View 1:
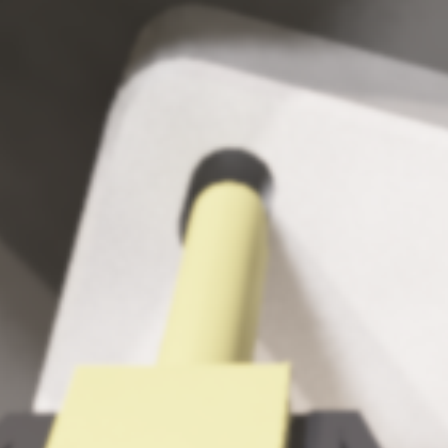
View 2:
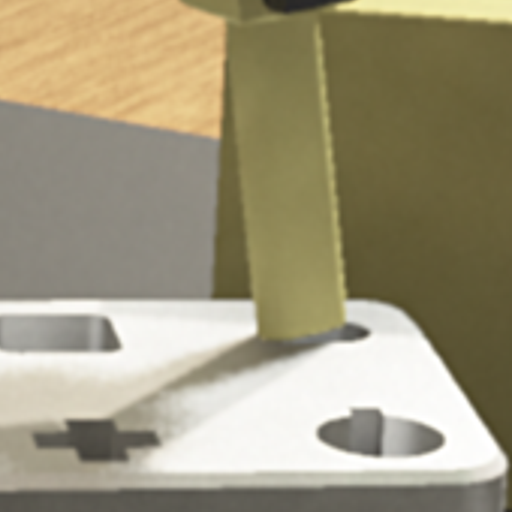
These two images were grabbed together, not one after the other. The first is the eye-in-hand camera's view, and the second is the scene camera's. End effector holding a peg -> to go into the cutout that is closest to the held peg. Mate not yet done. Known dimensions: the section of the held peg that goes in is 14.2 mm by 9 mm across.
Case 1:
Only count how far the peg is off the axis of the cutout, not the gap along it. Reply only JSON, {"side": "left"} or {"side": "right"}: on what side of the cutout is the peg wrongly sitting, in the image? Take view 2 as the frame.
{"side": "left"}

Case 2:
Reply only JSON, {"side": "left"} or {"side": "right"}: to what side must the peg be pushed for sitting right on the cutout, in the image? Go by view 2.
{"side": "right"}

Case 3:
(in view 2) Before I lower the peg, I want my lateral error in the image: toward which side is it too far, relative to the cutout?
The left.

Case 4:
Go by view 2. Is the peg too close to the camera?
Yes.

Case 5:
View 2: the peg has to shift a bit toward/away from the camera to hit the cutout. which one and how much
away, 2 mm

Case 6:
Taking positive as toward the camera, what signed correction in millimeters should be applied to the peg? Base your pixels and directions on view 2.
-2 mm

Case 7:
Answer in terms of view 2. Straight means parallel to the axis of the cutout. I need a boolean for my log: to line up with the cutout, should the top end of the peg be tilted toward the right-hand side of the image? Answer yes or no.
yes

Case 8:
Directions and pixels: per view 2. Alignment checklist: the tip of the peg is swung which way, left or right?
right
